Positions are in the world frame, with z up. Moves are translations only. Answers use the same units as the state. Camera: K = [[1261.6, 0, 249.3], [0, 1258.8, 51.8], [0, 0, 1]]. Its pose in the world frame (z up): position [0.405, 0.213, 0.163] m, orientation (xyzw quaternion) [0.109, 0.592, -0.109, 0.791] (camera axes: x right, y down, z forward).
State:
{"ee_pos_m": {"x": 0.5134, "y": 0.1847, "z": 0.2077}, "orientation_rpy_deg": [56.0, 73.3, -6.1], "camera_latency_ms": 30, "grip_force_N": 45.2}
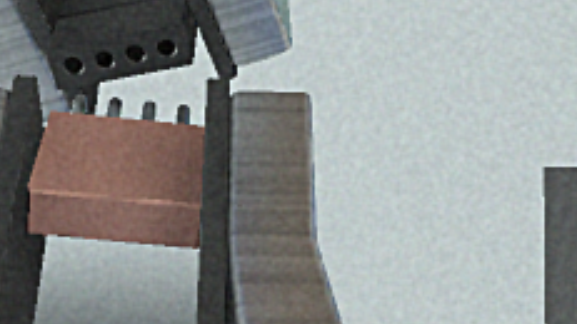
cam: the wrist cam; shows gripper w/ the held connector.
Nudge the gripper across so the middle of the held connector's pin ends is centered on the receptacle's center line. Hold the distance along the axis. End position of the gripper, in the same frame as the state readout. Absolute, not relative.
{"x": 0.5123, "y": 0.1843, "z": 0.2099}
